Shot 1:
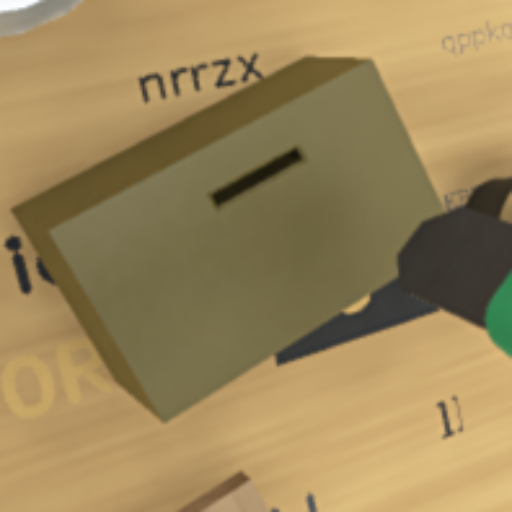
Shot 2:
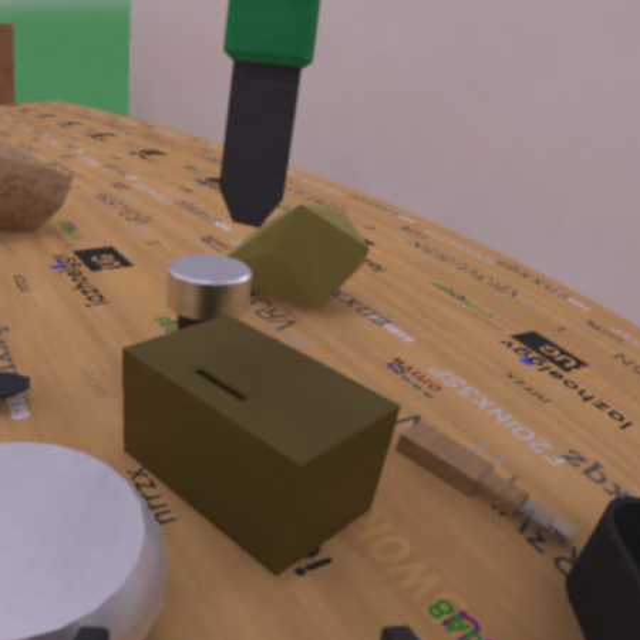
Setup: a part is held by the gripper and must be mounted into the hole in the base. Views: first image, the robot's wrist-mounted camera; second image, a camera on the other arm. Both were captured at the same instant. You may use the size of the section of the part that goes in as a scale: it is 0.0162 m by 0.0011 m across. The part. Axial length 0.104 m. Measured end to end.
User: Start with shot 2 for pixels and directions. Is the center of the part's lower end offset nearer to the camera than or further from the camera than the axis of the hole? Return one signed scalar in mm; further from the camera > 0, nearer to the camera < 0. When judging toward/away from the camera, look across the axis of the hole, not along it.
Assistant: 14

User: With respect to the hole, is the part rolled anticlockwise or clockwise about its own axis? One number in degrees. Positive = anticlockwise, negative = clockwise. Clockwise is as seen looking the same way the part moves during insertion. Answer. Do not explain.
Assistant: 23

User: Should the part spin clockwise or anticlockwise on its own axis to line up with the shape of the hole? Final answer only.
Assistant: clockwise

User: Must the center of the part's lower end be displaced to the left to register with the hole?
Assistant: yes

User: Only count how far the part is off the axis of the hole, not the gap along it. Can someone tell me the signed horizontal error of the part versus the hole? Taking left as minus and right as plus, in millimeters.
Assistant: +3 mm

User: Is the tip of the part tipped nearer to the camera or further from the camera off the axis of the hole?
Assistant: nearer

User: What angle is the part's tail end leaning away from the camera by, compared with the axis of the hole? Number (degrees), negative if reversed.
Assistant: 3

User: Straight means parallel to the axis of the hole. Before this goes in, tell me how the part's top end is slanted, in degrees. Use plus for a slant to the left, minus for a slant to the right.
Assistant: -3°

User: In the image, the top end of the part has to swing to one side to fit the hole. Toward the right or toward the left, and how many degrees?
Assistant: Toward the left, 3°
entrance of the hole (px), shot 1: (258, 177)
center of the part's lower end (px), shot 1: (410, 239)
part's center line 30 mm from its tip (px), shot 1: (503, 277)
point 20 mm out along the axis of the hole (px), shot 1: (298, 187)
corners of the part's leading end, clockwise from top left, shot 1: (422, 221), (424, 223), (398, 257), (396, 255)
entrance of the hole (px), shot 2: (220, 382)
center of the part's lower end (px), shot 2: (246, 224)
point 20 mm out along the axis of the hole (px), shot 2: (226, 308)
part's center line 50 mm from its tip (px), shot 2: (272, 21)
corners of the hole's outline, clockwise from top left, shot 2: (193, 369), (200, 366), (248, 396), (241, 399)
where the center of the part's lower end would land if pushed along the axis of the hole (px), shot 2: (234, 356)
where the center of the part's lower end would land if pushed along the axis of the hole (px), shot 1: (326, 215)

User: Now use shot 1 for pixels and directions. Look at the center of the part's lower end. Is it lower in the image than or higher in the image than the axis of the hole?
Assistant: lower

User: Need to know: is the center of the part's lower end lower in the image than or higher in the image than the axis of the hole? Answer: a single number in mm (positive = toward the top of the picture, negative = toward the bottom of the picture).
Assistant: -3
